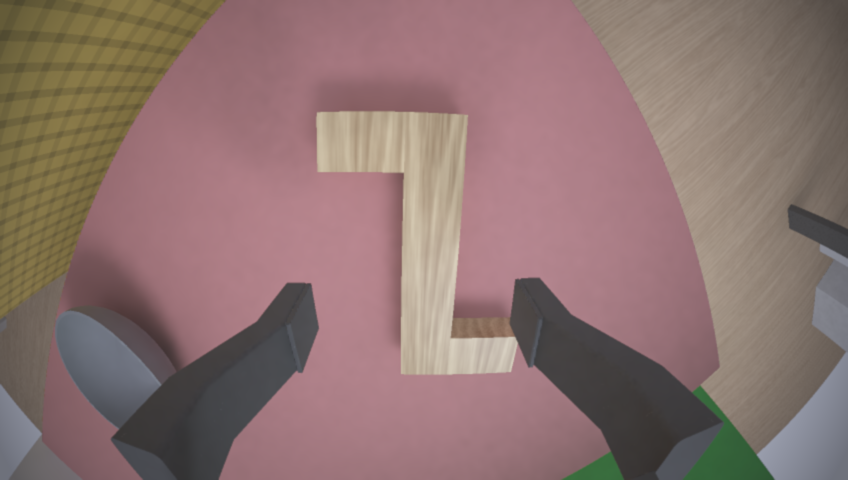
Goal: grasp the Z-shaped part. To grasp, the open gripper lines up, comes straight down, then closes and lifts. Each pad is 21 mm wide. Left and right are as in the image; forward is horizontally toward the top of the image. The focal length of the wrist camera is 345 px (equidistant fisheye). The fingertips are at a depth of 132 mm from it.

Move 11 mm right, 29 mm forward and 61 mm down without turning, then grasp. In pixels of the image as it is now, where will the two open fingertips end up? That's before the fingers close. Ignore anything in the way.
[357, 197] and [505, 195]

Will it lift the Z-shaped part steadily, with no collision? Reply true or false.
true
